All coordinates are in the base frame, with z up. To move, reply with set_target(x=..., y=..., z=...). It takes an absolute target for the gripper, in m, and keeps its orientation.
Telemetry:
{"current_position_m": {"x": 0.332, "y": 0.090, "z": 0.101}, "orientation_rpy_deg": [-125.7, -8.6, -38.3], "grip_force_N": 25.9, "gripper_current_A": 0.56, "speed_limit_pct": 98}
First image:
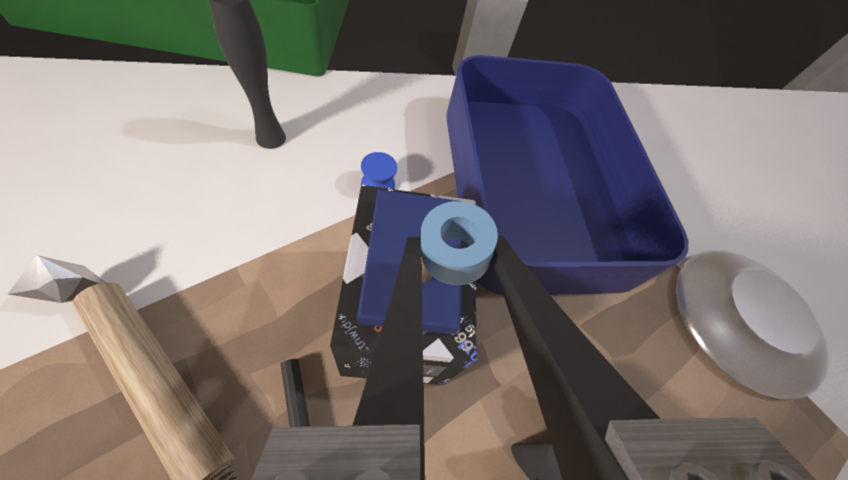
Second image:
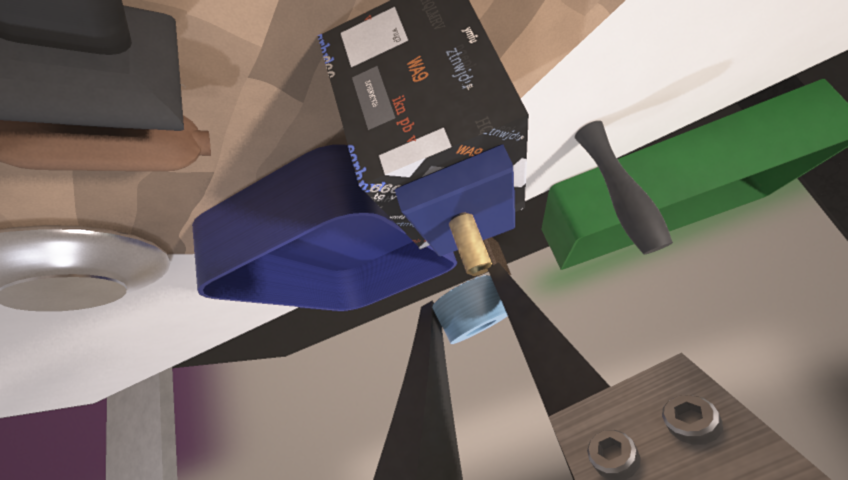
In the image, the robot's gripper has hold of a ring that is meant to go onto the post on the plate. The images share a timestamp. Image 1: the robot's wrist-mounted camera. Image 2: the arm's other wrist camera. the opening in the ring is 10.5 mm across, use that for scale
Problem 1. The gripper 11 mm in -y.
set_target(x=0.332, y=0.079, z=0.101)
